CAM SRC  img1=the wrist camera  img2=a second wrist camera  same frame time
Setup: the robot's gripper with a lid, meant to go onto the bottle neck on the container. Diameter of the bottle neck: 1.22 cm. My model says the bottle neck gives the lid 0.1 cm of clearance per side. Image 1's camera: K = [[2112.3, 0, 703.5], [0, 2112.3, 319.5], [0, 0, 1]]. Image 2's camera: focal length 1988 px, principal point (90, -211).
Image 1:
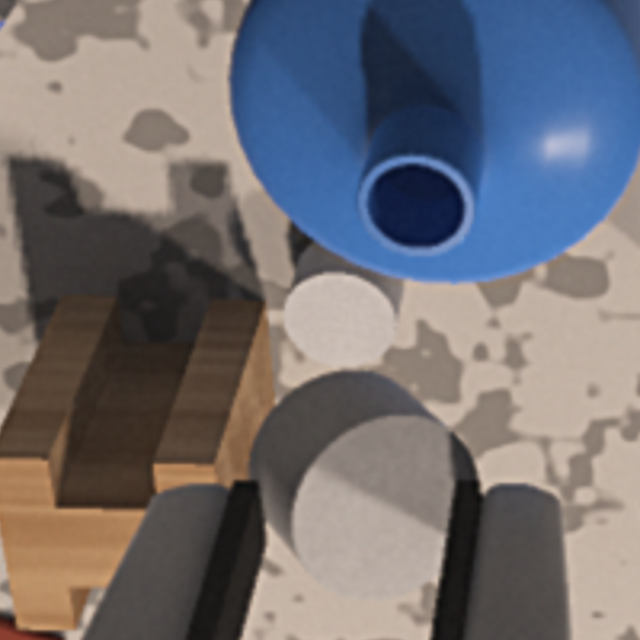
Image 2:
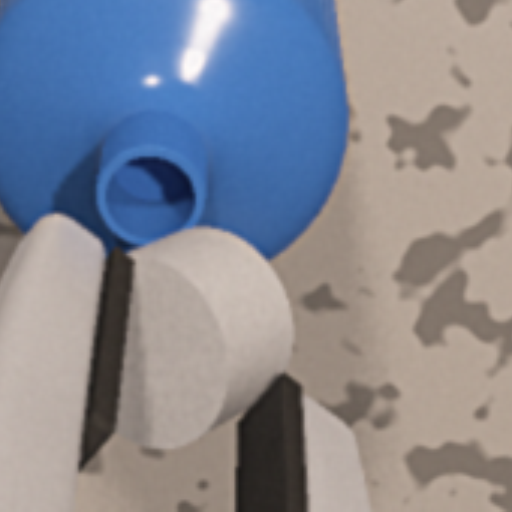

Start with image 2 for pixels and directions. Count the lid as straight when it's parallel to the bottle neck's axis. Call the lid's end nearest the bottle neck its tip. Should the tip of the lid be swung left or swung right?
It should be swung left.

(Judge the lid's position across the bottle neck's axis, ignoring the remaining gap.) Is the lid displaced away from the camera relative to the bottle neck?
No

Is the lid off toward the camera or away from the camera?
toward the camera

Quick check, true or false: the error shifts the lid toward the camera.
True

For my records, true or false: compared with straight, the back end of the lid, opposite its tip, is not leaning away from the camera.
True

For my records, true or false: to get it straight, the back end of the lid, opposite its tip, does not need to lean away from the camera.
False

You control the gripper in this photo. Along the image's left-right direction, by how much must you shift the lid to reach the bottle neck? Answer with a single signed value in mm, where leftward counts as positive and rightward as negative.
+7.3 mm

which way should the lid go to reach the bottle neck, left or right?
left

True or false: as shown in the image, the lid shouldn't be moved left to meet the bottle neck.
False
